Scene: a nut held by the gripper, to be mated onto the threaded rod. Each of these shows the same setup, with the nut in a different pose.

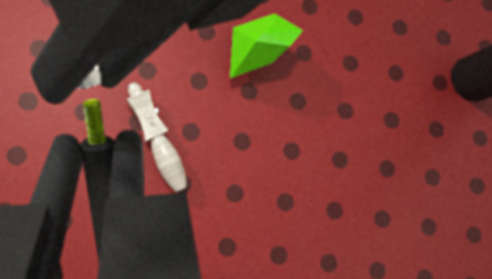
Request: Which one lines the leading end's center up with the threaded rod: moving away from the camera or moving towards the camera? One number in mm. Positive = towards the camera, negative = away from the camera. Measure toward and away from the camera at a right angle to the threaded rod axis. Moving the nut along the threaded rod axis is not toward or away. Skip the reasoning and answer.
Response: -1.6

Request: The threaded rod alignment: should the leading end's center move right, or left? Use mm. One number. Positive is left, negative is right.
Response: -1.1

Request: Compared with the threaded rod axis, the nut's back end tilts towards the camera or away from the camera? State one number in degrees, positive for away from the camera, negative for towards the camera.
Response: -3

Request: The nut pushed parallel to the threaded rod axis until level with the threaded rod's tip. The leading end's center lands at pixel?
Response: [88, 104]

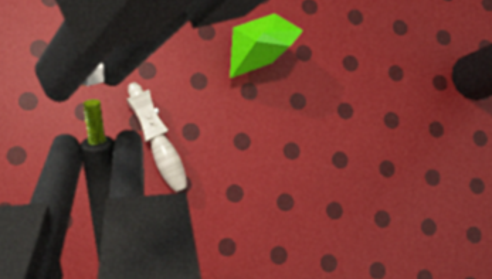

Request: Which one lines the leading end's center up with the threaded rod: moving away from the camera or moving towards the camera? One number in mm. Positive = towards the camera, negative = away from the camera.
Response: 0.0

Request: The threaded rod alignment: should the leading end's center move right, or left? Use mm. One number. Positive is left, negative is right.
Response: 0.0

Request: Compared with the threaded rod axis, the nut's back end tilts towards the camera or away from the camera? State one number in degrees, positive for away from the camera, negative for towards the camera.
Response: 0

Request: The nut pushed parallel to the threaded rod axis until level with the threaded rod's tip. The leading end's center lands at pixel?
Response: [91, 102]

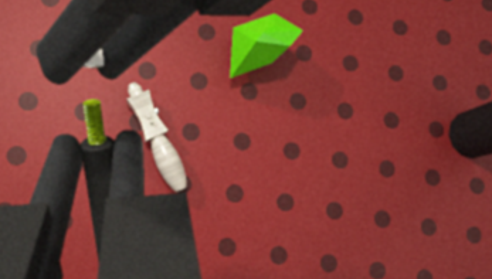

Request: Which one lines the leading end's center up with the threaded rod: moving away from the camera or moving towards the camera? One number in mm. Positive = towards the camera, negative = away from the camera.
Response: 1.2

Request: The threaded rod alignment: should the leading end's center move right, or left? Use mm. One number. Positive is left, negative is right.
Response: 0.2

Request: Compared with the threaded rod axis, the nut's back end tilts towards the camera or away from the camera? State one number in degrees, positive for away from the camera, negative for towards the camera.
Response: 18

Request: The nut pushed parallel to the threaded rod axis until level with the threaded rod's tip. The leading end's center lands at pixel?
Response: [92, 100]

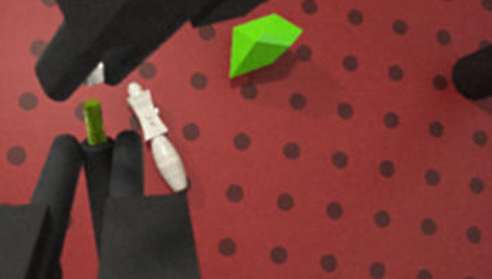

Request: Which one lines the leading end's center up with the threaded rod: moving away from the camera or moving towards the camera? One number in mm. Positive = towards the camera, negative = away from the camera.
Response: 0.0

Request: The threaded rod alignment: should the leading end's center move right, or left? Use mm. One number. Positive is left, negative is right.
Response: 0.0

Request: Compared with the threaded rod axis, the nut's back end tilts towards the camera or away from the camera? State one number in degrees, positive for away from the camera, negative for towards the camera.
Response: 0

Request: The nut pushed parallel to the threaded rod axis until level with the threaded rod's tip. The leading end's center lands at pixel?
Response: [91, 102]

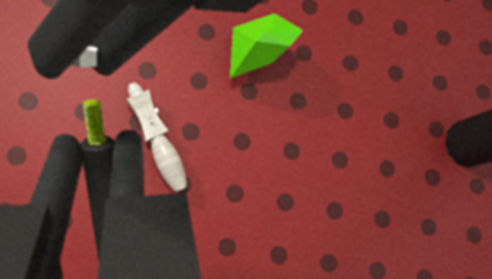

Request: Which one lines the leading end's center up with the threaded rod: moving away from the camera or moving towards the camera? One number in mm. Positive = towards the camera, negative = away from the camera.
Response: 0.5

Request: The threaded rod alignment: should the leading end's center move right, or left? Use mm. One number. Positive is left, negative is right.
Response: -1.8

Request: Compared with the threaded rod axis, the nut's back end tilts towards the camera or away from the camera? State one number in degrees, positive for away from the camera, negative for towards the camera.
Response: 6

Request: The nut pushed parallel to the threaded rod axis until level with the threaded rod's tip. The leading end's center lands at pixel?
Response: [86, 102]
